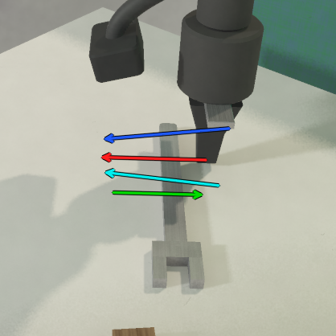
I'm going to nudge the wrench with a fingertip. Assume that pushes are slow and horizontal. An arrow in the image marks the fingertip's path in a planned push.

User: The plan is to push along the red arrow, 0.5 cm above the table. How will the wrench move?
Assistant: It slides, and turns counterclockwise by about 35° (seen from above).
